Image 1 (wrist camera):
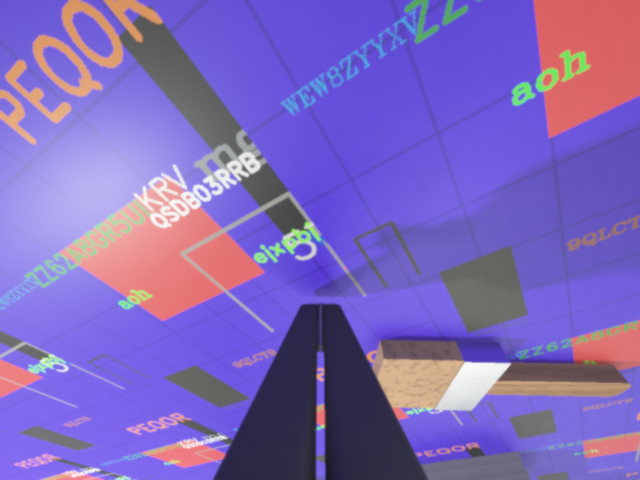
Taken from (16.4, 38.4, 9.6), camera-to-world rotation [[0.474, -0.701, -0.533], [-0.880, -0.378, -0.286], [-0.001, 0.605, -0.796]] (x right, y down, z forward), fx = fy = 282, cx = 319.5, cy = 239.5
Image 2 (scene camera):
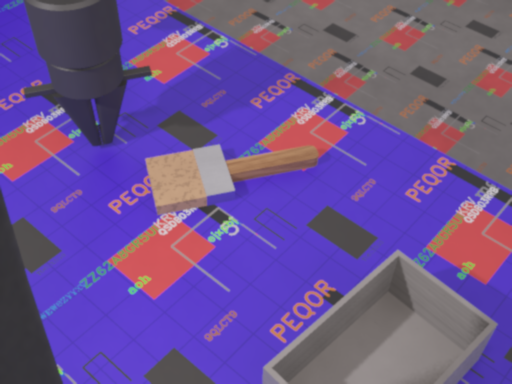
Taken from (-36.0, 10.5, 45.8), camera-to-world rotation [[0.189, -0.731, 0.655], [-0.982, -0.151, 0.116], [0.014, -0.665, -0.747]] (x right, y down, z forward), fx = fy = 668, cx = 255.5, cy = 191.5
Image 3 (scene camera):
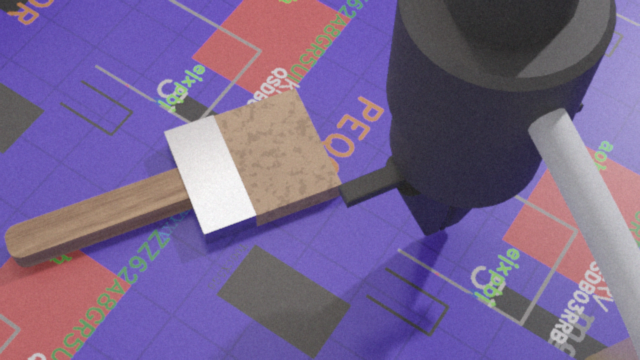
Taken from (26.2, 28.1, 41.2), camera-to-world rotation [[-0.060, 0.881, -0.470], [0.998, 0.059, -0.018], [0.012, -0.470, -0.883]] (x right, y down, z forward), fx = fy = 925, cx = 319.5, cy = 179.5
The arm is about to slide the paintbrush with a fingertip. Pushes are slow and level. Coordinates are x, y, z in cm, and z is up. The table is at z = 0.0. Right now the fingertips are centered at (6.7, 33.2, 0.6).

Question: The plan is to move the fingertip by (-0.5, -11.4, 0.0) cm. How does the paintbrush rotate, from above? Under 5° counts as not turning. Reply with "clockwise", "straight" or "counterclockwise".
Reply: straight
